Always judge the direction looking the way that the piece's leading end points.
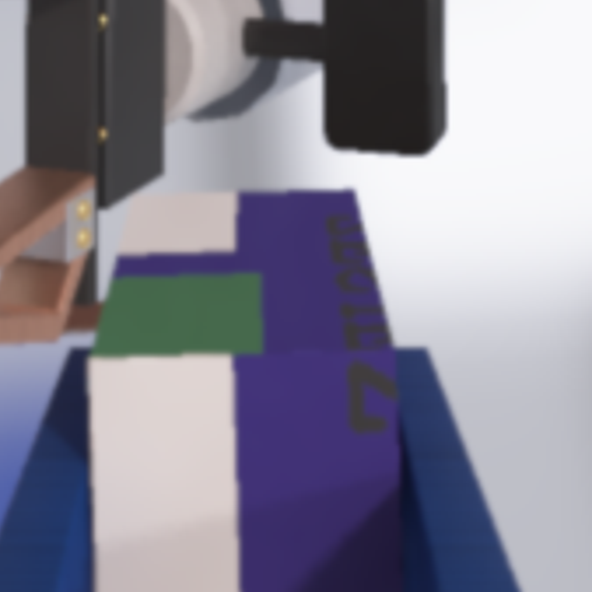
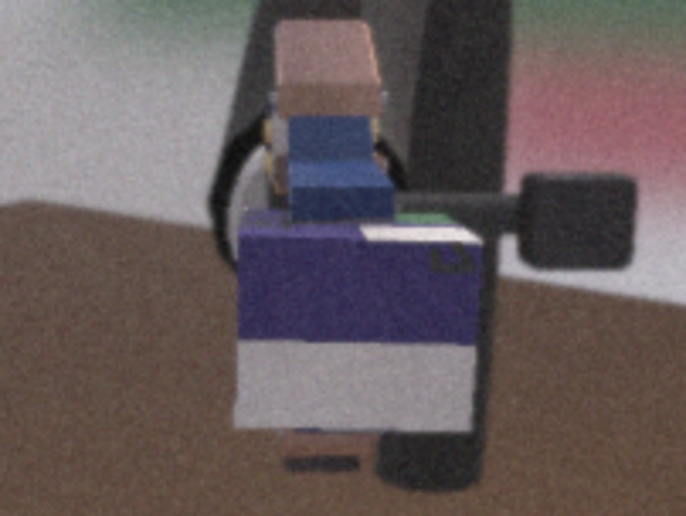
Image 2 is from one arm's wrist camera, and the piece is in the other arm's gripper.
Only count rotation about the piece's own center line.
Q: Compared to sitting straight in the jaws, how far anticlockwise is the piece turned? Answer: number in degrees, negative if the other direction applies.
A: 1.8
